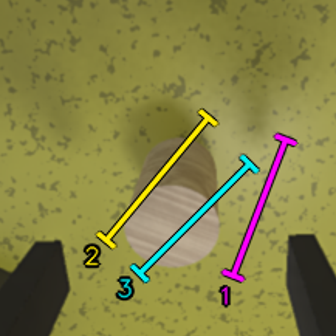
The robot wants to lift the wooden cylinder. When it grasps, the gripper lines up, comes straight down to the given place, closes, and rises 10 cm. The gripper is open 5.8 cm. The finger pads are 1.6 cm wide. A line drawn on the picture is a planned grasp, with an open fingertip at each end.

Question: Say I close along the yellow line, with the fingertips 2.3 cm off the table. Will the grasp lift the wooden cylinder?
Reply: Yes.
